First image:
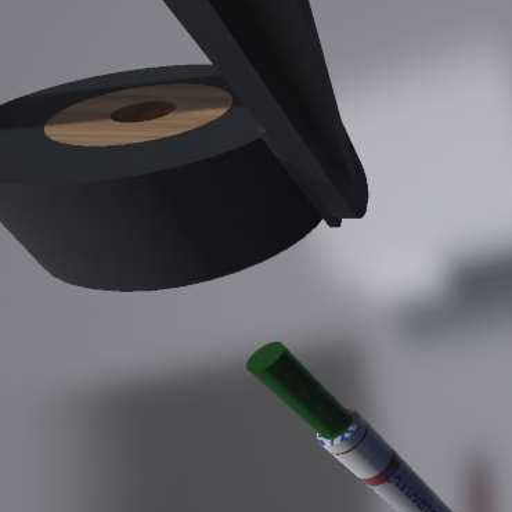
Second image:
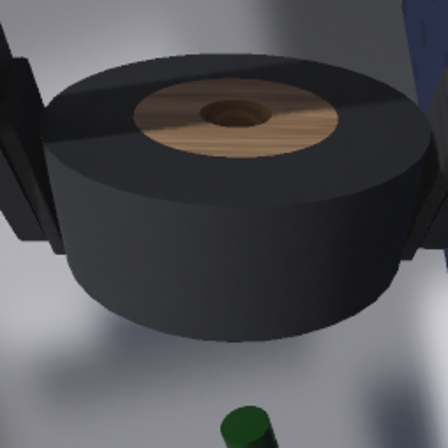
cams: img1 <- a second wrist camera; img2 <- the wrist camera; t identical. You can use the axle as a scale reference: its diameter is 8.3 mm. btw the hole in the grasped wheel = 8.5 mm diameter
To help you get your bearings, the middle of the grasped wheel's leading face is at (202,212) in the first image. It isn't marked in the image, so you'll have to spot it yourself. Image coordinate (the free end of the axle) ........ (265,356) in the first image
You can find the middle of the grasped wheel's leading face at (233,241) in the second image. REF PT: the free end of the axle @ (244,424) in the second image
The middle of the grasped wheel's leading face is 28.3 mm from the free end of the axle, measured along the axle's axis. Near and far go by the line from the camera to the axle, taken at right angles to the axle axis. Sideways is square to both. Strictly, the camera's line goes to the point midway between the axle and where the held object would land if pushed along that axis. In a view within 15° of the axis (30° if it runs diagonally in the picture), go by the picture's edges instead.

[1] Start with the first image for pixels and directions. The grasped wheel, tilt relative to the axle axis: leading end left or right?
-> Left
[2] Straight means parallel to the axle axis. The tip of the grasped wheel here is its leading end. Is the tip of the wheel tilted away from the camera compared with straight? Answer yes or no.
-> yes
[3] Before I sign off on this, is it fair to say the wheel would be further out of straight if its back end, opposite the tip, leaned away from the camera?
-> No
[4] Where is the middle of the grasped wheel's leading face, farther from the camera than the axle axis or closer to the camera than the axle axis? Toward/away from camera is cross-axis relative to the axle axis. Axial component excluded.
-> Farther
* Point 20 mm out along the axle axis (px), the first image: (188,283)
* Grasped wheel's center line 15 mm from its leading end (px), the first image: (151,124)
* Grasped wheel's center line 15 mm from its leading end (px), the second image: (235,129)
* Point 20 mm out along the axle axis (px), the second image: (209,331)
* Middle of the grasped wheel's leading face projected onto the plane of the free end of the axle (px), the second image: (276,384)
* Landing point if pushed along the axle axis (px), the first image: (302,324)
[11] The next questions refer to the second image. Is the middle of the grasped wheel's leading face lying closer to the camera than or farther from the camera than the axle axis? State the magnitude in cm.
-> Farther, 0.68 cm
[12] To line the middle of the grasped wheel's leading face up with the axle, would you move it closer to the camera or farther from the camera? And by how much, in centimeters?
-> Closer, 0.68 cm
